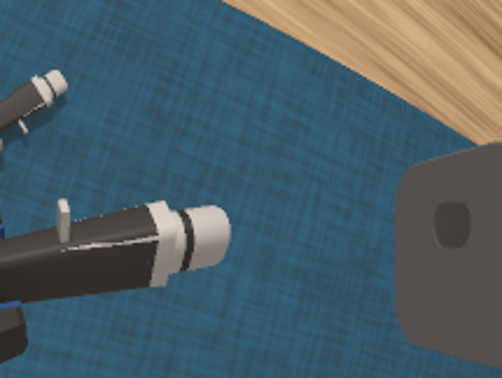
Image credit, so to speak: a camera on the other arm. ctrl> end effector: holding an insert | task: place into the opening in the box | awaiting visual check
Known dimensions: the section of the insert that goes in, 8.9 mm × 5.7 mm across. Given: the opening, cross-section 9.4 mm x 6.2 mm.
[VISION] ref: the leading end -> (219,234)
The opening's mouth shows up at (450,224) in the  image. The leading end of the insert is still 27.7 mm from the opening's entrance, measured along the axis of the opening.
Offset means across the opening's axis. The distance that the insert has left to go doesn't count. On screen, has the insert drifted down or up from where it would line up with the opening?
Down

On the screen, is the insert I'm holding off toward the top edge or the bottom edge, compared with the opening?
bottom

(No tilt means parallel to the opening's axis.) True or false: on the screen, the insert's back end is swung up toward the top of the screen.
False

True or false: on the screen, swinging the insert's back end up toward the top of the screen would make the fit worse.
False

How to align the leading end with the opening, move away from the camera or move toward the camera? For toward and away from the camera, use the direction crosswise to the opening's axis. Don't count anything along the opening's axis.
toward

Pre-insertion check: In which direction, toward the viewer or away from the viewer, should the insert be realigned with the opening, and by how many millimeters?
Toward the viewer, 11.7 mm

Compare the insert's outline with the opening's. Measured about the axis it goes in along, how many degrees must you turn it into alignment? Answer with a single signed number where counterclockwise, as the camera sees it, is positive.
-40.0 degrees

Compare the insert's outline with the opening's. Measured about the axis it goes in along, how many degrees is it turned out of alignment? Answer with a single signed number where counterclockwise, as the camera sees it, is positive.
+40.0 degrees

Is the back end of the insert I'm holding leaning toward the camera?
Yes.
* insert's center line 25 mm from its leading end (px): (30,268)
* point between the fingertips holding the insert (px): (12,277)
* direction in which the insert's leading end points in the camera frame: [0.81, -0.17, 0.55]
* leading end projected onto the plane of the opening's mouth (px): (408,236)
